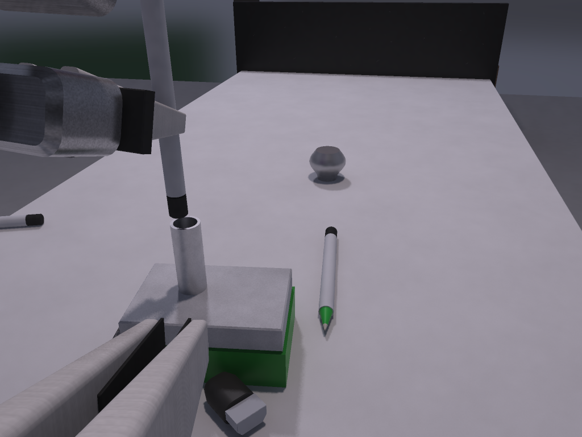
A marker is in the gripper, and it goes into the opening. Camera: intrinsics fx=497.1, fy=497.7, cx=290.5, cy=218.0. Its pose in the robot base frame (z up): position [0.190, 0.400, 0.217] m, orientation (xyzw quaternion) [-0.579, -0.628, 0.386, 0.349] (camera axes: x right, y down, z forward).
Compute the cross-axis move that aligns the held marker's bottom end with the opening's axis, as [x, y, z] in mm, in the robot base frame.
[-5.2, 1.6, 0.0]

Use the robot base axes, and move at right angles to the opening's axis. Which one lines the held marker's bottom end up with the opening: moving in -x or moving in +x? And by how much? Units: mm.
-x, 5 mm

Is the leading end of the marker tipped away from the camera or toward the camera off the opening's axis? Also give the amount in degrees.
0°

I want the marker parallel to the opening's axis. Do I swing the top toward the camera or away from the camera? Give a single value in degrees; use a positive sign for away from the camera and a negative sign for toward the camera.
0

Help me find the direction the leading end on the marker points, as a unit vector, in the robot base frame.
[0.00, 0.00, -1.00]

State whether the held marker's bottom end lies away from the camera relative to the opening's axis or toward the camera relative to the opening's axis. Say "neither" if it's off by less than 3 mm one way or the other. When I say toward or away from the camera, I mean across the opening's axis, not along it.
Toward

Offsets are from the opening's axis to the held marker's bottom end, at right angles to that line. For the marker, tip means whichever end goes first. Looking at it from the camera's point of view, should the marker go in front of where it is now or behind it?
behind

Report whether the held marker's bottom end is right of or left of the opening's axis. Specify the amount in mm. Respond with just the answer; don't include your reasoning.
Left, 3 mm
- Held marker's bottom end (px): [178, 215]
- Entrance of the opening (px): [185, 222]
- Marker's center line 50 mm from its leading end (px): [168, 135]
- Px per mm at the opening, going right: 1.6
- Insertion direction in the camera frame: [0.01, 0.89, 0.46]
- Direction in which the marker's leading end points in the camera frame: [0.01, 0.89, 0.46]
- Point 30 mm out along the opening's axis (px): [179, 177]
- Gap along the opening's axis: 8 mm
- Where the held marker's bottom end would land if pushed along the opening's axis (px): [180, 226]
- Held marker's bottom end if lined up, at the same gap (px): [183, 211]
